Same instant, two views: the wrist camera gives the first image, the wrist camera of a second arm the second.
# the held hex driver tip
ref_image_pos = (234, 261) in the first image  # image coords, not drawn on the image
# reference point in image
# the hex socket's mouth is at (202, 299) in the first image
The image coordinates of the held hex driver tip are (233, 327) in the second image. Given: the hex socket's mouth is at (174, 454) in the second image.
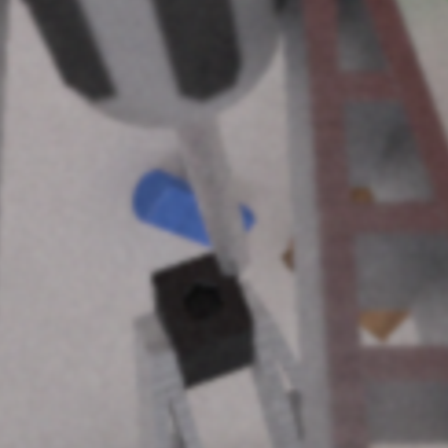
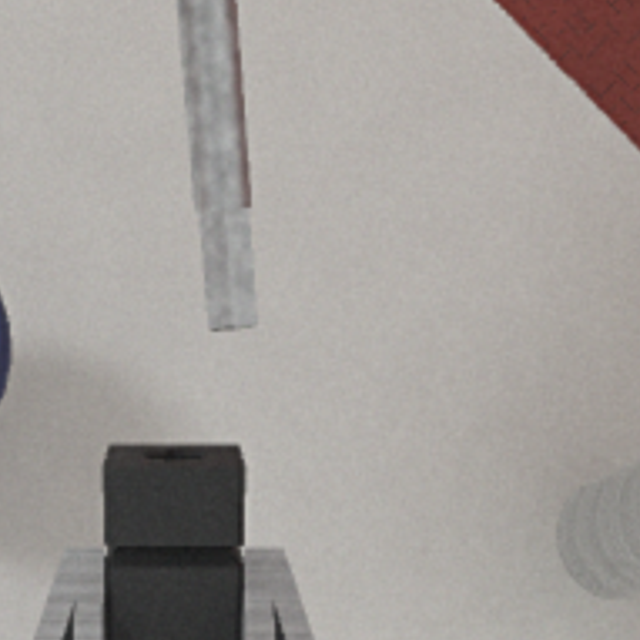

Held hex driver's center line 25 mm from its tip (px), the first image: (220, 210)
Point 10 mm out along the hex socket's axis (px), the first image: (201, 279)
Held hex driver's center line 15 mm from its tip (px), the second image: (218, 147)
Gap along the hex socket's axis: 11.2 mm
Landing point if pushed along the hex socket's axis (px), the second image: (231, 454)
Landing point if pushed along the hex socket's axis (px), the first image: (233, 284)

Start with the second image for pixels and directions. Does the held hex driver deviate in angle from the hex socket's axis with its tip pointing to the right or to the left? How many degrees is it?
6° right

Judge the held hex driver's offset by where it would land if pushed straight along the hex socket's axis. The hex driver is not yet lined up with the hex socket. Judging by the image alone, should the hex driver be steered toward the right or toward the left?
Toward the left

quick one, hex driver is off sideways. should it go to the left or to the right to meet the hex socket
to the left

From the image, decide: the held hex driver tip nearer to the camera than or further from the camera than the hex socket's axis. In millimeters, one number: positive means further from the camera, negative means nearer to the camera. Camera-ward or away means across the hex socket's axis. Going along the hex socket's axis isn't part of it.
+0.6

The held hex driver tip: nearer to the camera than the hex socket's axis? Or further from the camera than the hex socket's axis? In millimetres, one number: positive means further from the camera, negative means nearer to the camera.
+0.6
